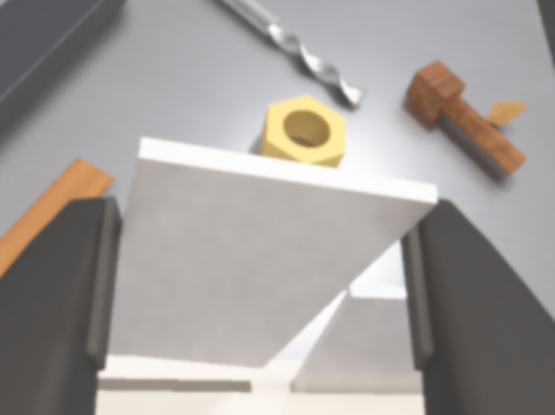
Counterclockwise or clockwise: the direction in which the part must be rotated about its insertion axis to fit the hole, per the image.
counterclockwise
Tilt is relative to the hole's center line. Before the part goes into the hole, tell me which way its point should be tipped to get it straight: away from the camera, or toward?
Toward
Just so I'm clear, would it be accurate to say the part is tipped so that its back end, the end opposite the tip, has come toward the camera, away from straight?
Yes
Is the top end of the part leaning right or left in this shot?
Right.
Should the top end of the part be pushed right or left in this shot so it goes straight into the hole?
Left.
